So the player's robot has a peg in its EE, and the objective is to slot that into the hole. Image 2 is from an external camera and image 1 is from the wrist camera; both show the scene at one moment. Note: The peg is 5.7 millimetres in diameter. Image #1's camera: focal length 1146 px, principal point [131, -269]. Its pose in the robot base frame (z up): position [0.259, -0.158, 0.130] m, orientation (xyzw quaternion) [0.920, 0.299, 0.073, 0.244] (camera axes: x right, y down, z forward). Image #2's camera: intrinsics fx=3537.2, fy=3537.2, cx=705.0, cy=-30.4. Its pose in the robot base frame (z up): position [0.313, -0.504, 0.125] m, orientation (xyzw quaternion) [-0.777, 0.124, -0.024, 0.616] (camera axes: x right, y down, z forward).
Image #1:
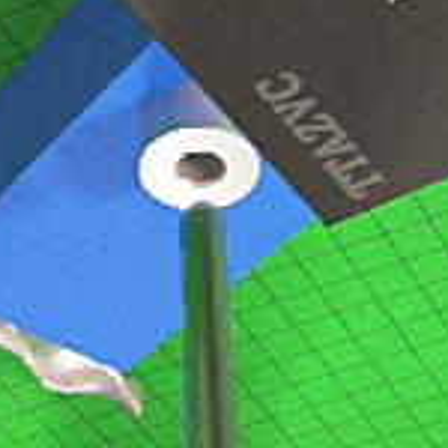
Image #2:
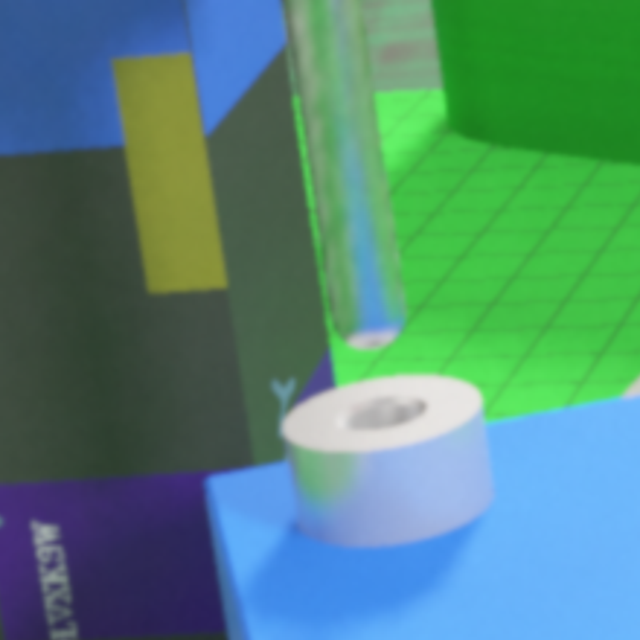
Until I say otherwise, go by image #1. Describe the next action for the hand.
It's lined up and straight, so slide it straight in.
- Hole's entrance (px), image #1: [199, 169]
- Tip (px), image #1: [202, 205]
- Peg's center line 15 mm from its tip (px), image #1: [207, 320]
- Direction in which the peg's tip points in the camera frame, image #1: [0.01, -0.49, 0.87]
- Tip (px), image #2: [372, 346]
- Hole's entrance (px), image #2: [382, 412]
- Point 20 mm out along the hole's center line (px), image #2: [345, 161]
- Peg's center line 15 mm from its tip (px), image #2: [345, 156]
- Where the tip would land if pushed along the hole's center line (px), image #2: [382, 412]
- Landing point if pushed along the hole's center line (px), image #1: [200, 169]
